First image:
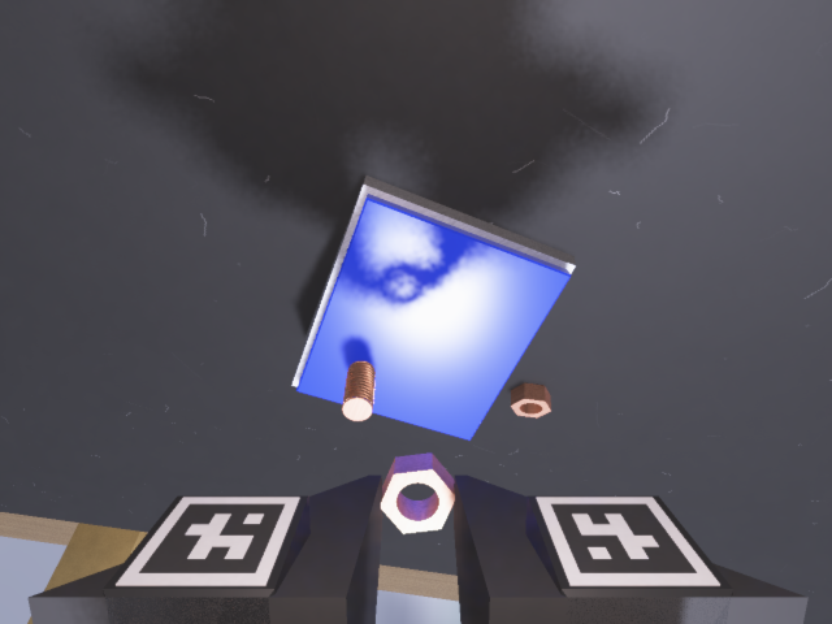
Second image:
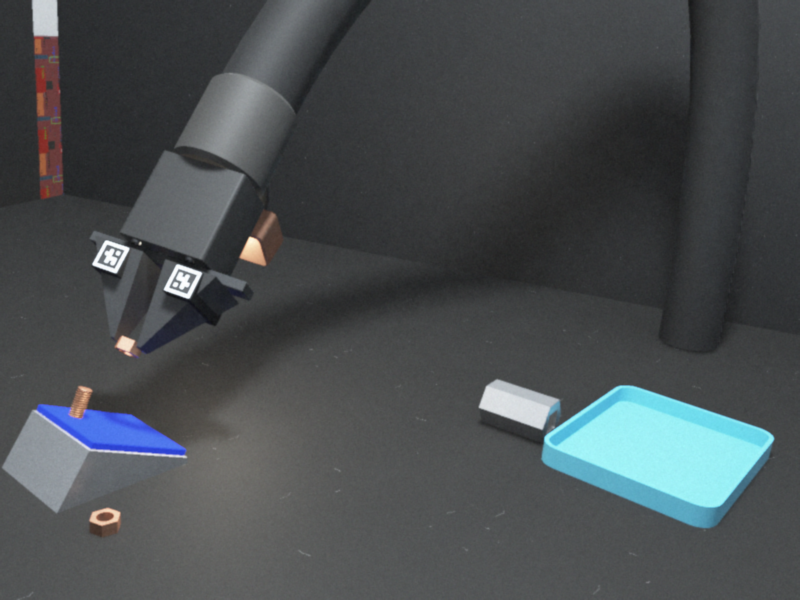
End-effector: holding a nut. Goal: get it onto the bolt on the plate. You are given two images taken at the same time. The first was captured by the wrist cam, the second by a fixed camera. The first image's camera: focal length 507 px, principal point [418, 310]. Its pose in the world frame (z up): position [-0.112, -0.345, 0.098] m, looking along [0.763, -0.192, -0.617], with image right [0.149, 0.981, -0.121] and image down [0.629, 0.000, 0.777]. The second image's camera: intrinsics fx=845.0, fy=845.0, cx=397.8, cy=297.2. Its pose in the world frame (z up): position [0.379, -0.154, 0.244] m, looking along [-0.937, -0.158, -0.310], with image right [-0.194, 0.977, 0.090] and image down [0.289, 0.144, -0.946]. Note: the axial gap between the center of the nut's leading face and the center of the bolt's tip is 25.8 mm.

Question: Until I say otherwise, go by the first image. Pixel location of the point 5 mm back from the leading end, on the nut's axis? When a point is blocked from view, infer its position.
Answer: [417, 496]

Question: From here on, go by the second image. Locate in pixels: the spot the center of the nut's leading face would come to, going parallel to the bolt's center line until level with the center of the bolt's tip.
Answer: [110, 398]

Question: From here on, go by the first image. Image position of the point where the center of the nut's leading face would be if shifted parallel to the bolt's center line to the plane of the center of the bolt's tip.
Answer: [414, 399]

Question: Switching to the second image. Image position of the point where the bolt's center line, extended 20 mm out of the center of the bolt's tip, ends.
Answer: [97, 353]

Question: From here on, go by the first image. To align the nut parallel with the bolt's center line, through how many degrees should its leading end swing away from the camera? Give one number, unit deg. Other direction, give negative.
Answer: -17

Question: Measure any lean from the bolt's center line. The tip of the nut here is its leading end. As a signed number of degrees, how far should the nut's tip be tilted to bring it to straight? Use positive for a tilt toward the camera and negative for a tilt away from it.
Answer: +17°

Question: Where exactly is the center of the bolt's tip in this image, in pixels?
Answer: [357, 409]

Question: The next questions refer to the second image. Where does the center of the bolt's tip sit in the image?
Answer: [85, 388]

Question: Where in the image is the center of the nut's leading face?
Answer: [126, 353]

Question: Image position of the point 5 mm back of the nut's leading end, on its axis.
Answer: [130, 344]

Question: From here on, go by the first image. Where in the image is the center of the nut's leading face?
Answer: [417, 482]

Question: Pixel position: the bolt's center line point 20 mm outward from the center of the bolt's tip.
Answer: [350, 471]

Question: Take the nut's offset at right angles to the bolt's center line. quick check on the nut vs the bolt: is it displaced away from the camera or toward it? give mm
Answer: toward the camera, 3.8 mm

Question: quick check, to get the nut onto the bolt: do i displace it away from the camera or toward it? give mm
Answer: away from the camera, 3.8 mm

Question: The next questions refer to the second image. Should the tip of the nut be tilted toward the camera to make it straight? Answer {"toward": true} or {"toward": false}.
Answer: {"toward": false}

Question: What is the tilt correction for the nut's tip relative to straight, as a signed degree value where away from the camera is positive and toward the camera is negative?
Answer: +16°
